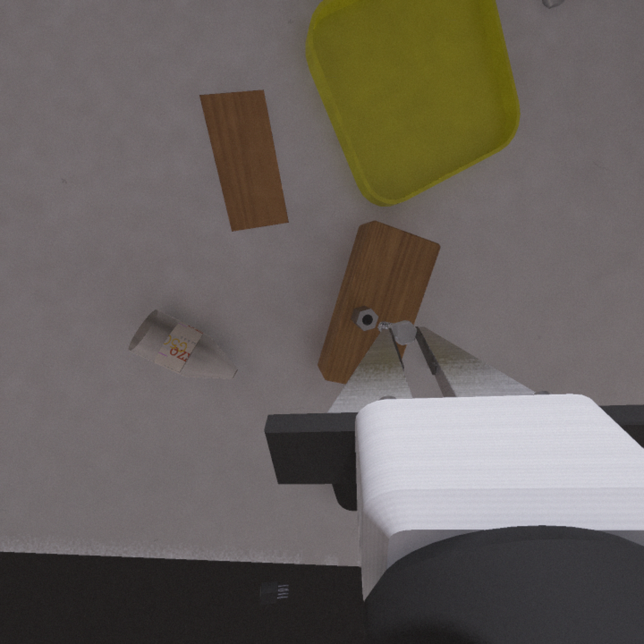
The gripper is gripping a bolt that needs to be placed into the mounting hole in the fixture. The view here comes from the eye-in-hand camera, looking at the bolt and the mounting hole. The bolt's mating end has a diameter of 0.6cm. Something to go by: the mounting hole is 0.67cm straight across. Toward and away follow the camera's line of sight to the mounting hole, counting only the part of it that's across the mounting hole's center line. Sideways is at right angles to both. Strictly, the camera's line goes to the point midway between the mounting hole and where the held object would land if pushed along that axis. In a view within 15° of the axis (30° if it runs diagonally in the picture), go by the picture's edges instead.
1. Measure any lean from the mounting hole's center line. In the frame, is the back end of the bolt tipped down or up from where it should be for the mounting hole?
up
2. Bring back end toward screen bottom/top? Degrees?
Toward screen bottom, 6°
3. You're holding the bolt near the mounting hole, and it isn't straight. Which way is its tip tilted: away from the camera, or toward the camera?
away
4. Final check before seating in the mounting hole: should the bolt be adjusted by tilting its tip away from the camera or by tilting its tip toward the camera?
It should be adjusted by tilting its tip 4° toward the camera.
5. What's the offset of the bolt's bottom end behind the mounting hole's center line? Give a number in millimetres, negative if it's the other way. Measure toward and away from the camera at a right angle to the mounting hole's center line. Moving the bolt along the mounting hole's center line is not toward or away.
-1.2
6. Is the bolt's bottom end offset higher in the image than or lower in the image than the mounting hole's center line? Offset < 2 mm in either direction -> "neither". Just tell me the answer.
neither
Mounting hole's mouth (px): (367, 319)
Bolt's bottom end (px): (383, 327)
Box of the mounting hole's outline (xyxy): [362, 314, 372, 325]
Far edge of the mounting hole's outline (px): (372, 322)
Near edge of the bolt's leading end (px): (378, 324)
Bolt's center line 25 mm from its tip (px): (407, 333)
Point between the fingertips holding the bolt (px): (402, 331)
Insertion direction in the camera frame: [-0.21, -0.21, 0.95]
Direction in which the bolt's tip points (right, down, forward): [-0.20, -0.09, 0.97]
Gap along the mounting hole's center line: 23.8 mm
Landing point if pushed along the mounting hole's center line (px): (366, 317)
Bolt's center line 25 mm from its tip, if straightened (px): (406, 340)
